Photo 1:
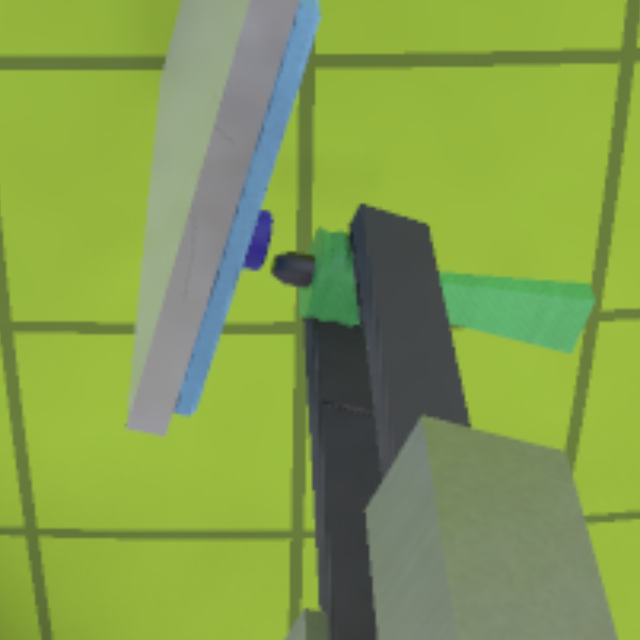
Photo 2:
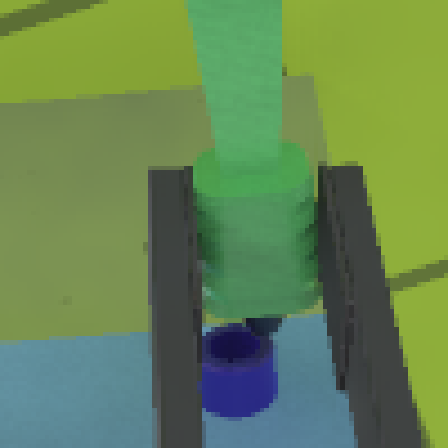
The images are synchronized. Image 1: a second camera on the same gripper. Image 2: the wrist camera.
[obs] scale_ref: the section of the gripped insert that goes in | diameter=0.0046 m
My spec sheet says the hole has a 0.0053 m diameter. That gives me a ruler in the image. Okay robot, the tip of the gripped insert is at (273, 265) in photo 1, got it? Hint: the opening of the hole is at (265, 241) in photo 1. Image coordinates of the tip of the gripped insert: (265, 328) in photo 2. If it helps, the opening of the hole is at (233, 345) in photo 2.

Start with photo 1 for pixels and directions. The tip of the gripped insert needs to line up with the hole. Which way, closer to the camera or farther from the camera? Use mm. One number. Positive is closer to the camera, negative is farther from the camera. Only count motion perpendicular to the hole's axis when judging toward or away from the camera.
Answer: 2
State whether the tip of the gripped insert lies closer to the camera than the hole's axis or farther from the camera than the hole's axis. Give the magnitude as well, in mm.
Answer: farther, 2 mm
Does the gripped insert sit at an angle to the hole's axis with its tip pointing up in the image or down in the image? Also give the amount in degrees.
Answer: down, 1 degree
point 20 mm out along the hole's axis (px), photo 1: (407, 270)
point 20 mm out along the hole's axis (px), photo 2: (218, 183)
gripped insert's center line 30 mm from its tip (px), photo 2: (241, 74)
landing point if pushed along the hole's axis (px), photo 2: (266, 343)
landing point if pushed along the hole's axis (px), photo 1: (259, 262)
